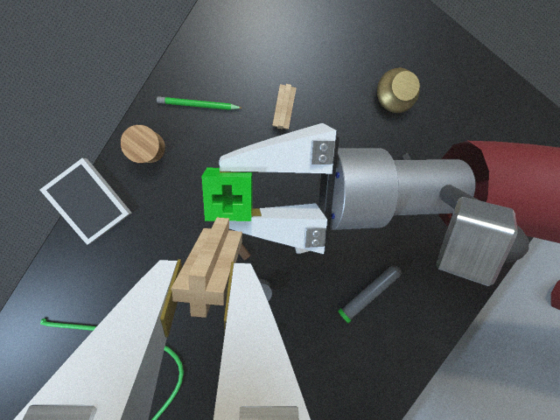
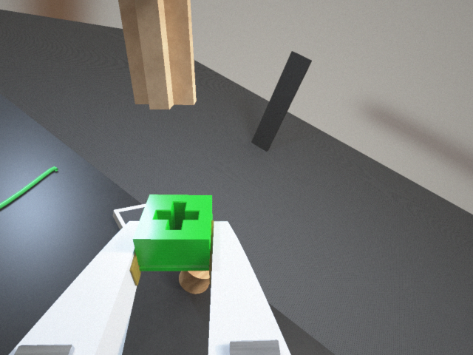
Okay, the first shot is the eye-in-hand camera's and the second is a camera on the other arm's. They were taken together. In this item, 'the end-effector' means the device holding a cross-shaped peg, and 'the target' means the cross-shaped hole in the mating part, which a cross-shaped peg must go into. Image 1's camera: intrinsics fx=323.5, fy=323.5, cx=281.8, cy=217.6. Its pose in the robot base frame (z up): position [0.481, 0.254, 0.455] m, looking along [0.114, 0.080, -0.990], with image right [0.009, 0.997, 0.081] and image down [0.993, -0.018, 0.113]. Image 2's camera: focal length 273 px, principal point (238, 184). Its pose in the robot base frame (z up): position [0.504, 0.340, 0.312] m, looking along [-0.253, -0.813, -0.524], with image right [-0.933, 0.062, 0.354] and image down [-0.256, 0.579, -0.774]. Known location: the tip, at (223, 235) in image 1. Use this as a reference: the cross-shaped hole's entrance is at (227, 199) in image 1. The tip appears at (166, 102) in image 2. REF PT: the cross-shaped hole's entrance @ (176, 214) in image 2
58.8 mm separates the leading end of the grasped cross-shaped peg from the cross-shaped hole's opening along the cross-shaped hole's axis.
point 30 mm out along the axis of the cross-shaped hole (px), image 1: (222, 216)

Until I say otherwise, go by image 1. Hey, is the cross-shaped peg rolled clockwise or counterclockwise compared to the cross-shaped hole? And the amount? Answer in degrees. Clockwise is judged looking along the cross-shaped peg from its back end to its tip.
clockwise, 3°

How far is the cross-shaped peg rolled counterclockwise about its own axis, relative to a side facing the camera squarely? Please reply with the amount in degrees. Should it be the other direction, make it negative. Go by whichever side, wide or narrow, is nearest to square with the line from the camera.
19
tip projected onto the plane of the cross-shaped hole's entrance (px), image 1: (232, 198)

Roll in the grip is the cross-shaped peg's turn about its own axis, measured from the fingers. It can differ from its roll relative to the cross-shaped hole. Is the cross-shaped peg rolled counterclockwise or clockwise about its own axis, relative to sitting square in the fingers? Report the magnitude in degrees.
0°
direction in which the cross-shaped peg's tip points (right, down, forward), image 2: [-0.01, 0.88, 0.48]
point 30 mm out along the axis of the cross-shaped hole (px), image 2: (171, 163)

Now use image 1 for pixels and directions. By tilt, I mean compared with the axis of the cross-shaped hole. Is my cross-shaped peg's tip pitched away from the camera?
No.

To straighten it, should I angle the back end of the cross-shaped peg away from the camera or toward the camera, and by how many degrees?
Toward the camera, 3 degrees

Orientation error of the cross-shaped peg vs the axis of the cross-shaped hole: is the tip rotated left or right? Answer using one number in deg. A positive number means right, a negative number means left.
4
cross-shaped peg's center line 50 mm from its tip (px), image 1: (199, 291)
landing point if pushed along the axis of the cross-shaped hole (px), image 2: (177, 219)

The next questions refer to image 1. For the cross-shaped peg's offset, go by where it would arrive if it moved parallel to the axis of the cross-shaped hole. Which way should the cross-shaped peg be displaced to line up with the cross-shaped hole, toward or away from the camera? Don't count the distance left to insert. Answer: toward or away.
away

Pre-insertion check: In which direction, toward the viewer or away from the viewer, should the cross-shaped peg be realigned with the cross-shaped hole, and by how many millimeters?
Away from the viewer, 2 mm
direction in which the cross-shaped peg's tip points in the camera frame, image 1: [0.04, -0.44, 0.90]

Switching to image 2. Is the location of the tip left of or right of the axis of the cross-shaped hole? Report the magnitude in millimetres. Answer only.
0 mm
